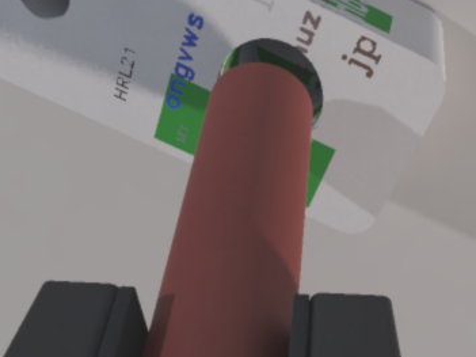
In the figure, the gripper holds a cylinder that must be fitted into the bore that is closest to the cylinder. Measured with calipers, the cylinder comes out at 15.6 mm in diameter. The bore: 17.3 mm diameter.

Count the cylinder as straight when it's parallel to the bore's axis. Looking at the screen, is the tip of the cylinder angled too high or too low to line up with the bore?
Too high
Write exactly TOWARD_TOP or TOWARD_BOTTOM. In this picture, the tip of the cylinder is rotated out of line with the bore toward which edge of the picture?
TOWARD_TOP
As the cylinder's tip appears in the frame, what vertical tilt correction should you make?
Tip tilted down
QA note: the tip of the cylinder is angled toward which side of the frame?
Left
